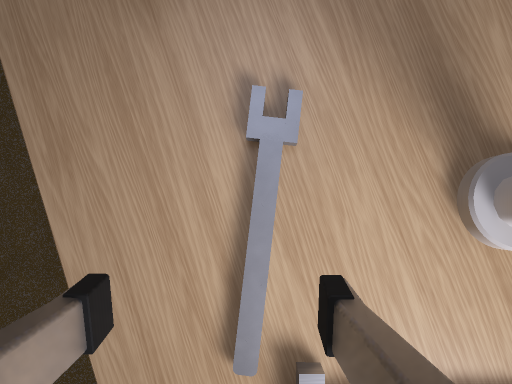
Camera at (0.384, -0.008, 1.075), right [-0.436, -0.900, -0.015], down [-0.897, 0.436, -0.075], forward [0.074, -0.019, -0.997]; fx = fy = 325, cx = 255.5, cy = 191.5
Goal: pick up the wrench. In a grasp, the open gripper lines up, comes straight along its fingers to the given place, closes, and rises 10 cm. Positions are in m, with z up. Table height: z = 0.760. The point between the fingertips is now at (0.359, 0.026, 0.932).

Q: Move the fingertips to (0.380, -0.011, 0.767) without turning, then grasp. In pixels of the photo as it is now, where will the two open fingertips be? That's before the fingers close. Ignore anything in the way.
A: (218, 218) and (313, 218)

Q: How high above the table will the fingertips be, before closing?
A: 0.007 m

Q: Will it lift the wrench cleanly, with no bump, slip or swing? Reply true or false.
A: true
